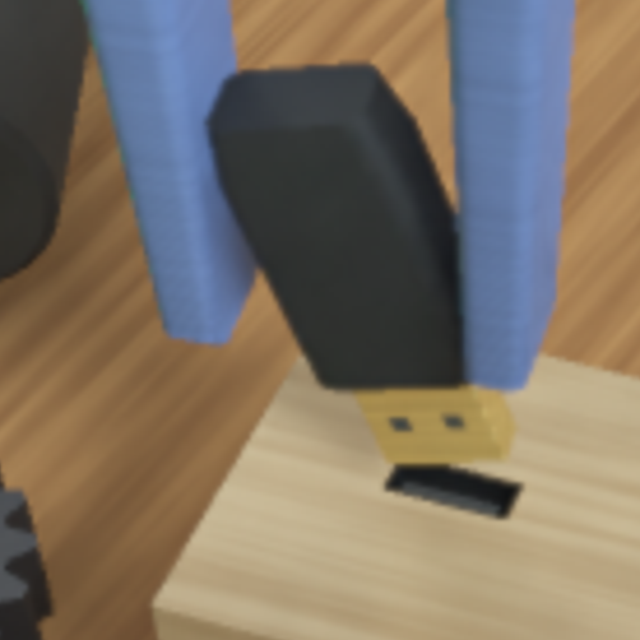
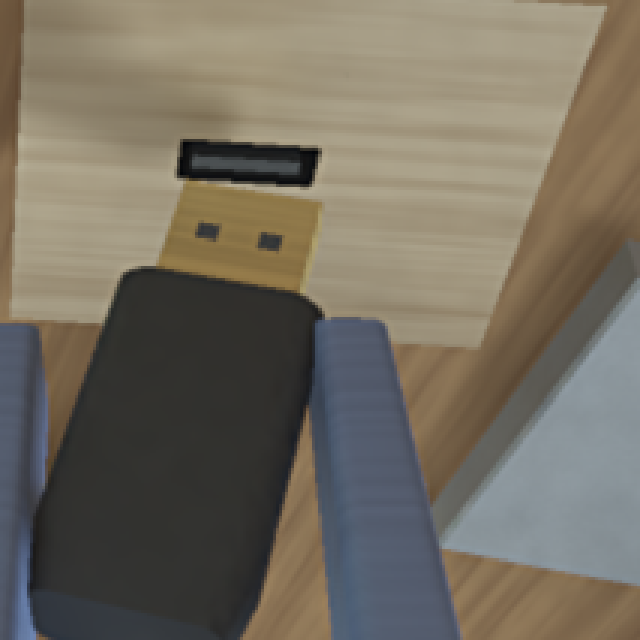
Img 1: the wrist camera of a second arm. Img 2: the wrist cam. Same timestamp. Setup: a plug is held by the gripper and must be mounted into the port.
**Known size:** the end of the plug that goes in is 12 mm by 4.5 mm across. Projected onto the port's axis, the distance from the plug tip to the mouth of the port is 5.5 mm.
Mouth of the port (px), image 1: (453, 486)
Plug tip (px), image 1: (452, 446)
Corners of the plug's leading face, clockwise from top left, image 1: (399, 430), (518, 427), (507, 463), (387, 466)
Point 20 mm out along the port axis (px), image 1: (441, 333)
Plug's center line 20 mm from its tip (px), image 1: (381, 292)
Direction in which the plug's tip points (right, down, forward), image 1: [0.22, 0.60, 0.77]
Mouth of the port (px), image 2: (247, 163)
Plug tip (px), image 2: (253, 206)
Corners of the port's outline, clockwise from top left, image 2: (180, 137), (322, 147), (313, 188), (174, 179)
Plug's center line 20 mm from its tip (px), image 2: (198, 387)
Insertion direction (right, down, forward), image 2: [0.05, -0.72, 0.69]
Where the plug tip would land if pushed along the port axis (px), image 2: (250, 163)
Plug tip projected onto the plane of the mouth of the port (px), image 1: (455, 487)

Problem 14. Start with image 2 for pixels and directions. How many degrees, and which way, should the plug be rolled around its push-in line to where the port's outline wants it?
6.8° clockwise.

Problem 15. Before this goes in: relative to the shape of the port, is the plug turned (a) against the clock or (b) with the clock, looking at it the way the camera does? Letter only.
a

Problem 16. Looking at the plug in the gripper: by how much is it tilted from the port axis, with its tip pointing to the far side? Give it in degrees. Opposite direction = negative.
-1.7

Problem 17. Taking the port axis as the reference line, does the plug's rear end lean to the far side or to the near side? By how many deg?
1.7° to the far side

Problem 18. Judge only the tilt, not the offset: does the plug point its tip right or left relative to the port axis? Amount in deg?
14.9° right

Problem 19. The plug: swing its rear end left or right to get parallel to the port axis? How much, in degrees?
14.9° right
